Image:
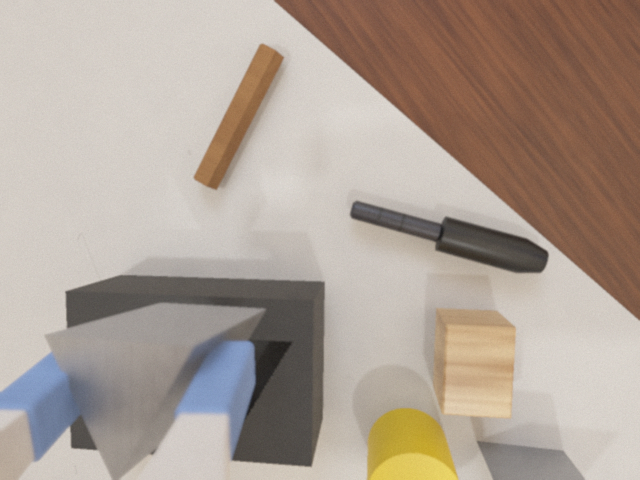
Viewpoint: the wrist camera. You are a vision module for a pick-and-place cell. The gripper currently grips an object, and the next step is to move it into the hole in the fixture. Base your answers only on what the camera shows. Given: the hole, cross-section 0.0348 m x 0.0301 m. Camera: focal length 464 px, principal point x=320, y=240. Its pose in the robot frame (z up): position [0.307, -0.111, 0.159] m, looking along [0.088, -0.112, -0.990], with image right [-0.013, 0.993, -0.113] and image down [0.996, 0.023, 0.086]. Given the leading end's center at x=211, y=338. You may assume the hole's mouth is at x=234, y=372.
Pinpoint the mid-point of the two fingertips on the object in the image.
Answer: x=160, y=362
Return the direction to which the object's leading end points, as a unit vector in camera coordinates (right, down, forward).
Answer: [0.19, -0.01, 0.98]
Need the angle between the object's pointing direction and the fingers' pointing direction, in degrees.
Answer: 16.0
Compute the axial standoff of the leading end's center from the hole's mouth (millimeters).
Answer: 16.0
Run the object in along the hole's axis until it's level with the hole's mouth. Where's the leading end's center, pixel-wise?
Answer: x=230, y=321
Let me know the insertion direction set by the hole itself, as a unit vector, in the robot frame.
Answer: [0.00, 0.00, -1.00]
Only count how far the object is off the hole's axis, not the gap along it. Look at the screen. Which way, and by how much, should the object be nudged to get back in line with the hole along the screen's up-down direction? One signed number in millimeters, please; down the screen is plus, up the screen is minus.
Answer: +15.0 mm
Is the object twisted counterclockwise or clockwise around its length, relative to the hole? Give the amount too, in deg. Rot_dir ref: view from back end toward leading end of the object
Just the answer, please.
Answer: 0.0°
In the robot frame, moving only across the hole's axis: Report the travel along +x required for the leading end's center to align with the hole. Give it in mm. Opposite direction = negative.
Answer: 15.0
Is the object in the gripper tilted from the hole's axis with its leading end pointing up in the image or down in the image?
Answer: Down
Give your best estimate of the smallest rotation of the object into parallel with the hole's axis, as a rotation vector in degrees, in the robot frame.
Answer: [-5, 4, 0]
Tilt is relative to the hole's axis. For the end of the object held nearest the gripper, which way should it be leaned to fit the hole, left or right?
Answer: right
